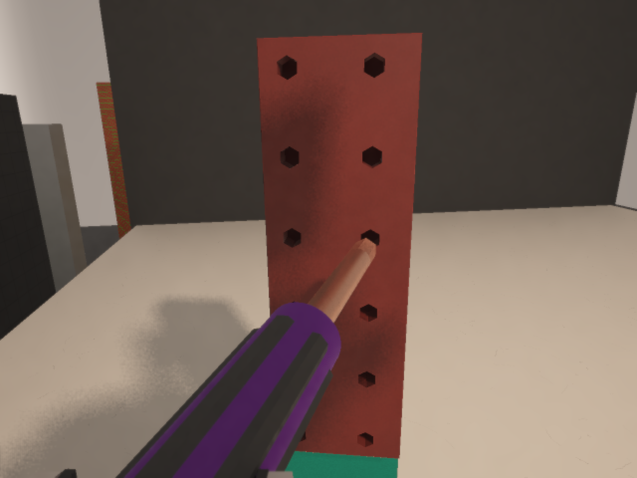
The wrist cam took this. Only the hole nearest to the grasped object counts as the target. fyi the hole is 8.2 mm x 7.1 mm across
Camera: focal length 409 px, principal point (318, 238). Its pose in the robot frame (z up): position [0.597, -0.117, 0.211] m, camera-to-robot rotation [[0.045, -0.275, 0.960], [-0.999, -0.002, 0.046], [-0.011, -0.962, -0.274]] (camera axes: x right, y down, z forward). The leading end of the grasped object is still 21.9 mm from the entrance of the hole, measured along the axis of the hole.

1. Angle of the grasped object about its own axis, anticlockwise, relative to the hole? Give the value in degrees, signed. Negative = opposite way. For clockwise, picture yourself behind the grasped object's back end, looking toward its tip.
-0.5
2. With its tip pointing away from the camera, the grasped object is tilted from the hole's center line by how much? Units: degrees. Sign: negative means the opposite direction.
-3.8
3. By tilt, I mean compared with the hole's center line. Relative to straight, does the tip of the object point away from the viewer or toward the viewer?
toward
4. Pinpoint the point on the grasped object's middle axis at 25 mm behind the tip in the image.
(343, 280)
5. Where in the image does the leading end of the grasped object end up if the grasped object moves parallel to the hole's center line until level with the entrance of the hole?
(365, 231)
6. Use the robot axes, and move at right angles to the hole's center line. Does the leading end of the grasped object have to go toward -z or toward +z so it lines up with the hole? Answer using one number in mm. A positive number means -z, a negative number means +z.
+3.1
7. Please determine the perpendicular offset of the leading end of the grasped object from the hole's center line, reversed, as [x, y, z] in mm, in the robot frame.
[-0.1, -1.8, -3.1]
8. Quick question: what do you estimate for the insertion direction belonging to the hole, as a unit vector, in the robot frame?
[1.00, -0.06, 0.00]
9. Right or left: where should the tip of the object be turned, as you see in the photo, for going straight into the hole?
left
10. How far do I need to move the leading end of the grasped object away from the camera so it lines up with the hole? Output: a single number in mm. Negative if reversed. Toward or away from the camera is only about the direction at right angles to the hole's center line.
+3.2
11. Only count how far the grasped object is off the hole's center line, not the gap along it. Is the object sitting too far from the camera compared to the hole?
No
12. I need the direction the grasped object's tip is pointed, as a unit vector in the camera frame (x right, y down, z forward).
[0.35, -0.34, 0.87]
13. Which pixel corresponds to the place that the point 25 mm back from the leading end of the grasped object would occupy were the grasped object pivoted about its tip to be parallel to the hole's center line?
(366, 275)
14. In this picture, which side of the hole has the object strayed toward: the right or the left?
It has strayed toward the left.
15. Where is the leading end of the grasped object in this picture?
(365, 248)
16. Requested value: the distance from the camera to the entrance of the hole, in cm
15.8 cm
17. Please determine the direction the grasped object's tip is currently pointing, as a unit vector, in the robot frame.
[0.95, -0.31, 0.08]
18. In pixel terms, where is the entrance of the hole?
(370, 239)
